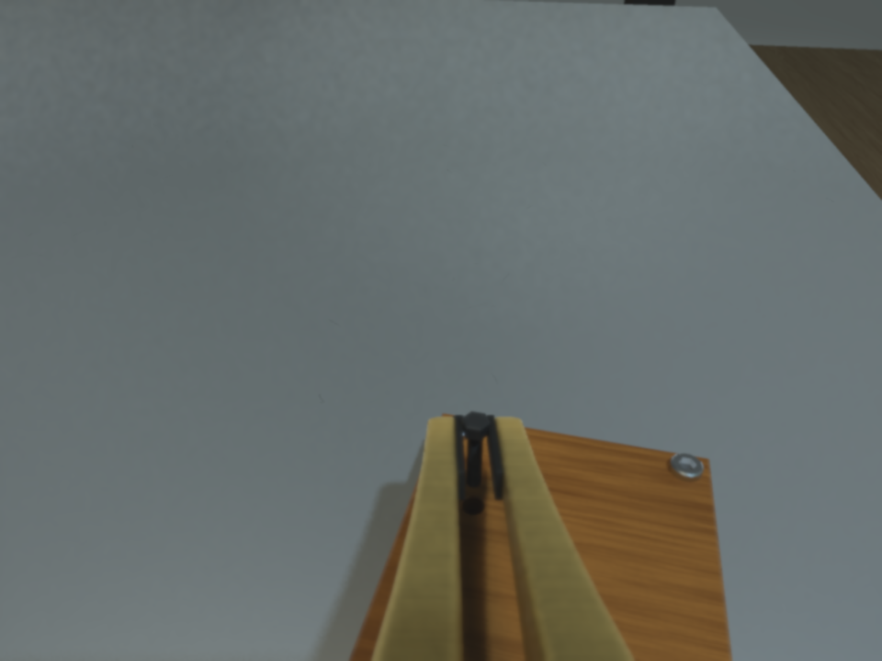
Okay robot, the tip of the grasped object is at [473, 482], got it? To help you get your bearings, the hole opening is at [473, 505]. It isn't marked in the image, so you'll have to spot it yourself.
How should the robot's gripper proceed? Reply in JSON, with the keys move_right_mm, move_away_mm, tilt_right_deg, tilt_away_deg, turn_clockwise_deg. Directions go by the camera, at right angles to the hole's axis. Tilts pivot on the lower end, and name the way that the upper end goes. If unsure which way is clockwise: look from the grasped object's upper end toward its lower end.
{"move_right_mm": 0.0, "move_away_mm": 0.0, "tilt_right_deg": 0, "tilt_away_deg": 0, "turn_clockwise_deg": 0}

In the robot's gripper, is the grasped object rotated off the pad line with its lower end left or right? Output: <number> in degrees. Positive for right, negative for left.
0.0
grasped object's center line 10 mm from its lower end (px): [475, 446]
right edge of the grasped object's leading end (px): [481, 482]
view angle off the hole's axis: 40.0 deg
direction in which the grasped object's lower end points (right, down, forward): [0.00, 0.83, 0.56]
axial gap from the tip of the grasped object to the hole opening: 6.8 mm
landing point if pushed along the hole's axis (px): [473, 505]
